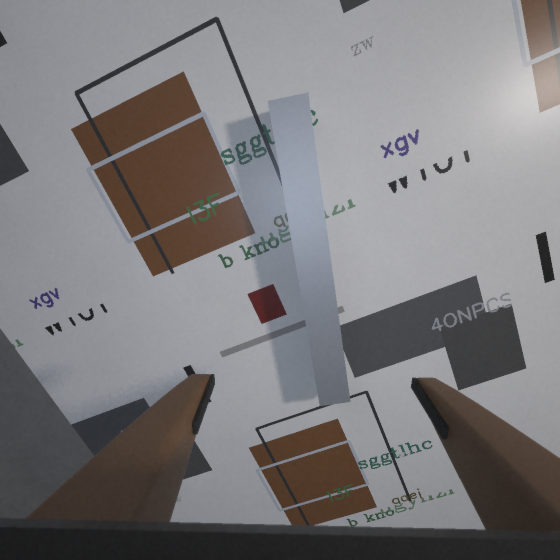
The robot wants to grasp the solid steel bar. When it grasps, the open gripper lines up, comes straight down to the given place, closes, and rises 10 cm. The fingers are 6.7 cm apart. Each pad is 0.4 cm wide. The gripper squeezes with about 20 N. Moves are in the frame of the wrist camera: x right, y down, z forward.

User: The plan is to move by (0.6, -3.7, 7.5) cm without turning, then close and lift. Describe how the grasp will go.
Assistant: It's held firmly, and lifts cleanly.

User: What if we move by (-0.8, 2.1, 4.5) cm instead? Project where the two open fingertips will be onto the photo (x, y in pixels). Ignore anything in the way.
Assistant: (217, 393) and (356, 396)

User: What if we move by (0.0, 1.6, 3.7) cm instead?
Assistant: (231, 387) and (377, 390)

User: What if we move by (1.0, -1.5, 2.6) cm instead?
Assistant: (250, 325) and (409, 327)

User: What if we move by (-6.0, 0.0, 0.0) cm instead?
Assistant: (41, 378) and (236, 382)

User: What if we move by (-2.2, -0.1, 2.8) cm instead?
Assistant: (176, 355) and (332, 358)

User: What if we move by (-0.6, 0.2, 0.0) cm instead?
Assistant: (198, 383) and (394, 387)

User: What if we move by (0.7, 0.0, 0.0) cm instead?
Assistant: (236, 378) and (432, 382)
